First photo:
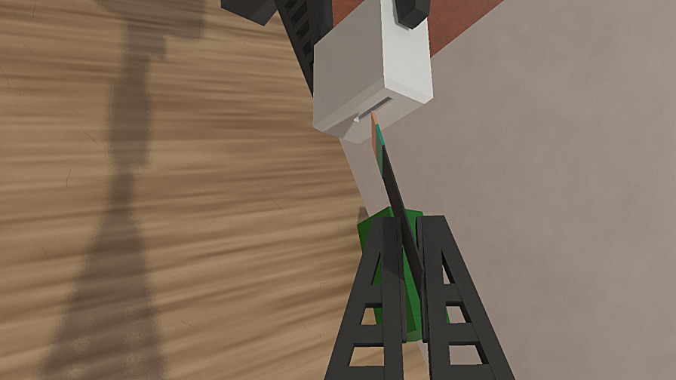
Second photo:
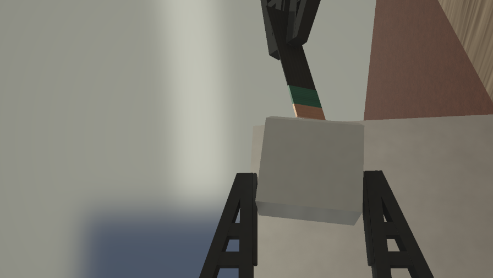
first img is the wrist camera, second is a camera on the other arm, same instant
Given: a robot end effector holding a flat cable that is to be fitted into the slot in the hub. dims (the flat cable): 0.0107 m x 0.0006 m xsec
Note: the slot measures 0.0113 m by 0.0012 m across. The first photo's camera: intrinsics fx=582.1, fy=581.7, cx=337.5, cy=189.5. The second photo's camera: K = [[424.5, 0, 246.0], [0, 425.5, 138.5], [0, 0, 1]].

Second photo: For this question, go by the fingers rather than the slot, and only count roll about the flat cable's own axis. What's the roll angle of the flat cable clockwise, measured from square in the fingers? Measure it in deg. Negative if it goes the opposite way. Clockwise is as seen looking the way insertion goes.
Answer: 0
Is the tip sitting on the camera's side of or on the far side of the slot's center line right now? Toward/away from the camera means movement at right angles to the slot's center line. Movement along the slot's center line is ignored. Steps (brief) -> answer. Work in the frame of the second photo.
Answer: The second photo: tip at (311, 118), slot at (302, 124)
The first photo: tip at (373, 128), slot at (372, 110)
Let g be the gap along the axis, d the offset away from the second photo's camera, and s the offset to the right in the second photo
s ≈ 2.3 mm
In the second photo it looks 1.8 mm out along the axis: 0.9 g - 0.45 d = 1.8
In the first photo it looks -0.1 mm across the axis (right is positive): 0.76 d - 0.65 s = -0.1
Solving: g = 2.9 mm, d = 1.8 mm
Answer: far side
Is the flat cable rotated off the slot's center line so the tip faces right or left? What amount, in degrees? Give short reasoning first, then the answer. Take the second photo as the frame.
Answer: Tip at (311, 118)
30 mm back along its center line: (285, 33)
If it were straight, that would be at (318, 31)
The difference has a component of 31.9 px left
At about 3.29 px/mm, that's 31.9 / 3.29 = 9.7 mm
Its back end leans asin(9.7 / 30) = 19° that way, so its tip points right
Answer: right, 19 degrees
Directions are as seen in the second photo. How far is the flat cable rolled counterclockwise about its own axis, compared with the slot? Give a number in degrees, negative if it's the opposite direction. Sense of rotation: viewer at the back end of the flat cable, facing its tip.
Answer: 38
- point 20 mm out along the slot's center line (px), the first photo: (375, 196)
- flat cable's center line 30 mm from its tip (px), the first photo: (408, 242)
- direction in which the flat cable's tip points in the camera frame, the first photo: [-0.18, -0.77, 0.61]
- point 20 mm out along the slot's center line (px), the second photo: (307, 62)
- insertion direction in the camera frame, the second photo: [-0.13, 0.91, -0.40]
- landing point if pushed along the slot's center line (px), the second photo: (310, 128)
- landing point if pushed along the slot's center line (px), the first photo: (372, 116)
